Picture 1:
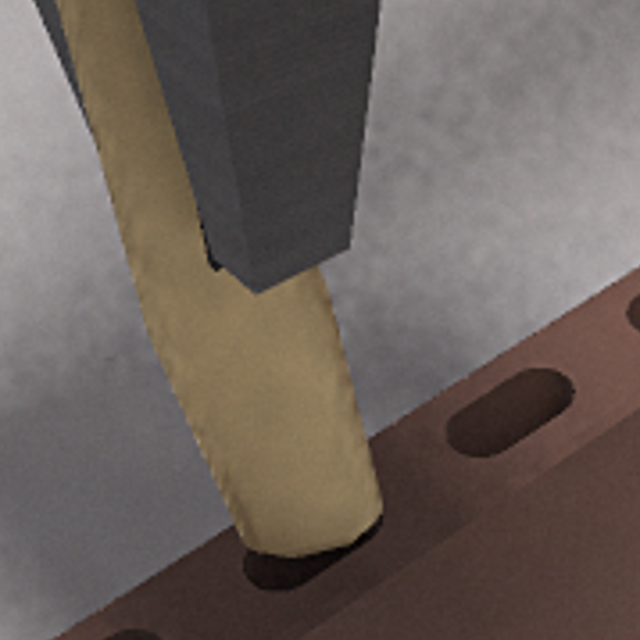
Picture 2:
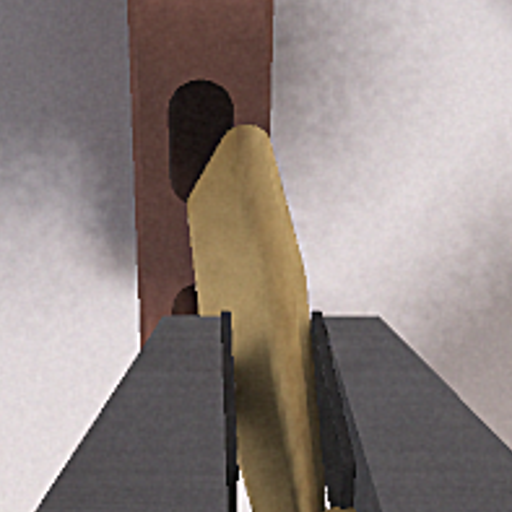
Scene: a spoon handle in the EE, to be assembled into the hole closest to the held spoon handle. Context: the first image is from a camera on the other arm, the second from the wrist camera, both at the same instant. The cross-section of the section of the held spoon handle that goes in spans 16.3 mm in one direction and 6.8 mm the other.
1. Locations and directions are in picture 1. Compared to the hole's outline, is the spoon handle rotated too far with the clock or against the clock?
with
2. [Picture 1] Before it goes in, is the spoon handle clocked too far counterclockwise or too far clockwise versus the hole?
clockwise
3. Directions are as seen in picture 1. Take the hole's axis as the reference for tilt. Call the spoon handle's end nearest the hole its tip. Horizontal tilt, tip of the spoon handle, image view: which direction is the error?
Right
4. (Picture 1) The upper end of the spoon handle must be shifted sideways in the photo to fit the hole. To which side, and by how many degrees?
Right, 4°
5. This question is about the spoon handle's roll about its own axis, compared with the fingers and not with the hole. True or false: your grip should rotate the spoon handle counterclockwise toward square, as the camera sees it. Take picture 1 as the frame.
True
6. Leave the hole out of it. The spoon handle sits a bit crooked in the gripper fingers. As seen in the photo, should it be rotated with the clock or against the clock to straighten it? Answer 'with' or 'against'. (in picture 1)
against
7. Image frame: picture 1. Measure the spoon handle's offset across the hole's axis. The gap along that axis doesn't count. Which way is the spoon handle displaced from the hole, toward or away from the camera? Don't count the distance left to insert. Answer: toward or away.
toward
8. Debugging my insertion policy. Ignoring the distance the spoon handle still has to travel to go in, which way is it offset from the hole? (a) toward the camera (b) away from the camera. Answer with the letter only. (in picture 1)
a
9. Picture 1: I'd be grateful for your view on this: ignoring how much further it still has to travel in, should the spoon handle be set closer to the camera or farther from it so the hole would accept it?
farther
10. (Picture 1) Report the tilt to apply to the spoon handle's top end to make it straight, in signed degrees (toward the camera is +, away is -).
-6°
